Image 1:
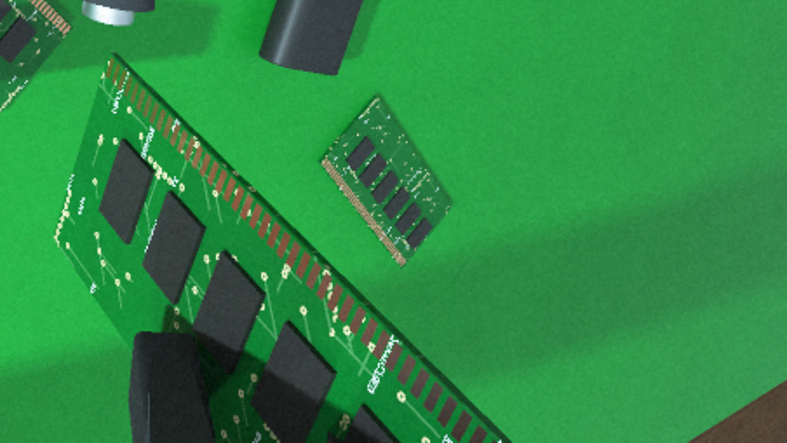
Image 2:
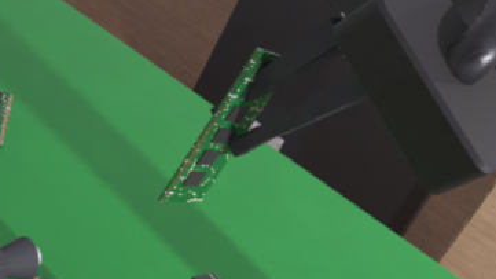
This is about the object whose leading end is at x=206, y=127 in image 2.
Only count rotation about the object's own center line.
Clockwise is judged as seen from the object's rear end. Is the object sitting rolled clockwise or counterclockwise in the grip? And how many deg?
27 deg clockwise
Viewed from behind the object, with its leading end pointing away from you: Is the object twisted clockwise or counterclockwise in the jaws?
Clockwise
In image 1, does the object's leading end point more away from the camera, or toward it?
Toward
